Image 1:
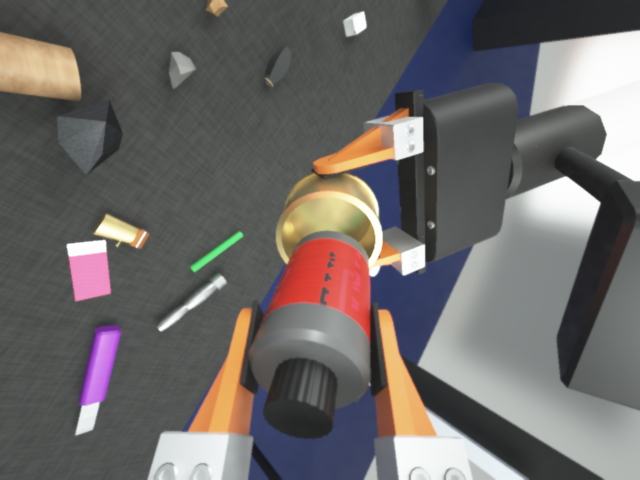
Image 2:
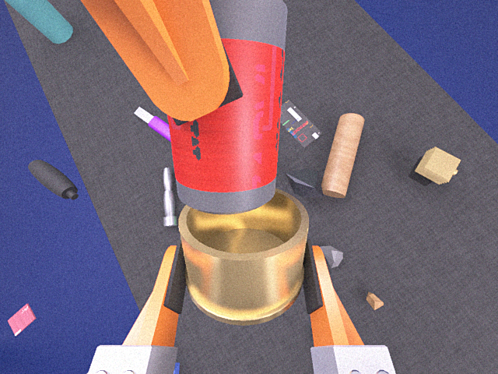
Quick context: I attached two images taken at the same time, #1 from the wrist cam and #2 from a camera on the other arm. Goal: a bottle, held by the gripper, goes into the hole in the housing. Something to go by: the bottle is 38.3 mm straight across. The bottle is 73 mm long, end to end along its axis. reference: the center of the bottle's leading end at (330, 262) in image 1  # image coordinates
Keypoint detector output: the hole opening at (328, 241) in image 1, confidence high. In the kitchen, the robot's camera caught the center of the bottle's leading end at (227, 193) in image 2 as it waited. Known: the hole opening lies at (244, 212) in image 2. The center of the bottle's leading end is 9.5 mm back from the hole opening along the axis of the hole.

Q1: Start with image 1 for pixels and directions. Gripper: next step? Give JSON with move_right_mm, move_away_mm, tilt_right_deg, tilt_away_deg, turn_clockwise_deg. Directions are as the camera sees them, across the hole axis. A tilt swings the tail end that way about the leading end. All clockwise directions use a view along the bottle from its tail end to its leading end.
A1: {"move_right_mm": -1.9, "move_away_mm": -6.4, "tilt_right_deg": 4, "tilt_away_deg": 0, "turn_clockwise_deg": 0}
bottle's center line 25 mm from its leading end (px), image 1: (323, 297)
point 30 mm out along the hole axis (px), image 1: (324, 278)
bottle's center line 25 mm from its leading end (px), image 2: (225, 130)
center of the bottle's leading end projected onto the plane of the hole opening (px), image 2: (228, 212)
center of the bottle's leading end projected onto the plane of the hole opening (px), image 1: (330, 252)
